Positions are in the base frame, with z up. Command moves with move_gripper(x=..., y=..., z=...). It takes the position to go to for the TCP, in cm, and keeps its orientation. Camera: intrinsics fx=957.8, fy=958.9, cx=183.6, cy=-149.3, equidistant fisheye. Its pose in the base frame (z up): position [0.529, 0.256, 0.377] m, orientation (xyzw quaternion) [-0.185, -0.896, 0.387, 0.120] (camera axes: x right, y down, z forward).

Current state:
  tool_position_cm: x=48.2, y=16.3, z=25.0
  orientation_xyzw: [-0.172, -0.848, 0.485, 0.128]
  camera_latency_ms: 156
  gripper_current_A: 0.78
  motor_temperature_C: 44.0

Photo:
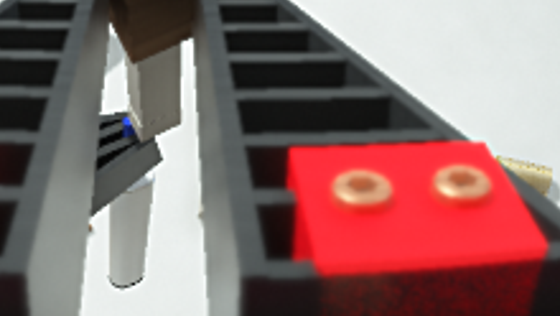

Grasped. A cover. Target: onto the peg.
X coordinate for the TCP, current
48.2 cm
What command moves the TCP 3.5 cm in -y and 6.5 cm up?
move_gripper(x=48.2, y=12.8, z=31.5)
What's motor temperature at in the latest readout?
44.0 C
